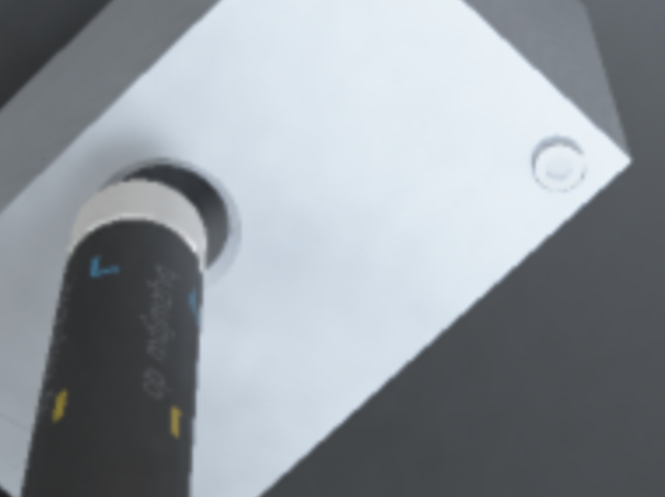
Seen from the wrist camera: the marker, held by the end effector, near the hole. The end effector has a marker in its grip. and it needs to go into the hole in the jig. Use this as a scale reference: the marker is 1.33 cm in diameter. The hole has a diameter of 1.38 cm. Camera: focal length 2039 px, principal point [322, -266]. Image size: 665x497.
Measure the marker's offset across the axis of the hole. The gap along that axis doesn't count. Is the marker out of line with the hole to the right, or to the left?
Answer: left

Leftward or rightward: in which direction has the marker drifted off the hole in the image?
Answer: Leftward

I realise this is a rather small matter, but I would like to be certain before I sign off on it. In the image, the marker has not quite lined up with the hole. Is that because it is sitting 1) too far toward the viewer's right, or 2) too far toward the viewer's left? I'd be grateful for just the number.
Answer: 2

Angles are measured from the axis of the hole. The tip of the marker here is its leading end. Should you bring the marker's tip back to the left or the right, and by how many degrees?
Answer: The right, 2°

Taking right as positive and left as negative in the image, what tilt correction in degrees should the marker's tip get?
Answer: 2°

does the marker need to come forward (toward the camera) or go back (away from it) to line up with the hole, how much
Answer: back, 6 mm

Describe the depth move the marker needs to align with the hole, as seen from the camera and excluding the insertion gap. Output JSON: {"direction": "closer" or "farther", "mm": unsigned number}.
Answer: {"direction": "farther", "mm": 6}

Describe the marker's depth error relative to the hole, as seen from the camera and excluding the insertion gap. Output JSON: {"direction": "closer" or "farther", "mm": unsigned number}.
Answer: {"direction": "closer", "mm": 6}
